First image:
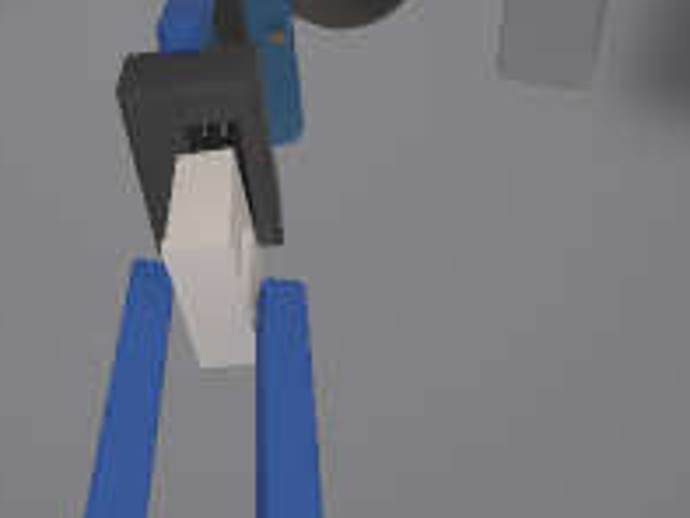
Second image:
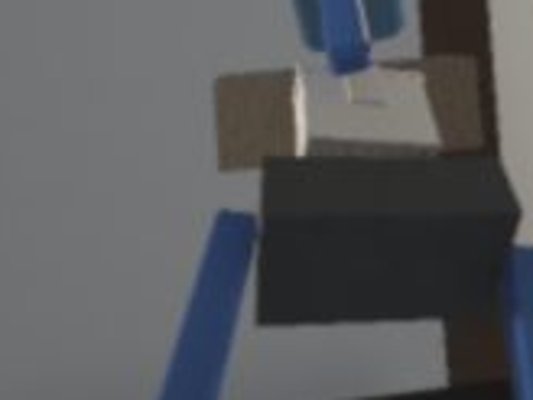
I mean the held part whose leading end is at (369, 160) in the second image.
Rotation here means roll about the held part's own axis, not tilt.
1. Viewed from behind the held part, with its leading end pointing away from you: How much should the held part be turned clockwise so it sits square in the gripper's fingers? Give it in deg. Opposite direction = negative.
20.3

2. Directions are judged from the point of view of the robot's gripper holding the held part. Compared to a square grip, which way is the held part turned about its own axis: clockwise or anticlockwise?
anticlockwise

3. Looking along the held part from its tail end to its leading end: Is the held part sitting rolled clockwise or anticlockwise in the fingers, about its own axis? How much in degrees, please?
anticlockwise, 20.3°

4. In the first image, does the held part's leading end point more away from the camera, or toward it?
away

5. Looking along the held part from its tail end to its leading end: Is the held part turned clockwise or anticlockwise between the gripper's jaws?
anticlockwise
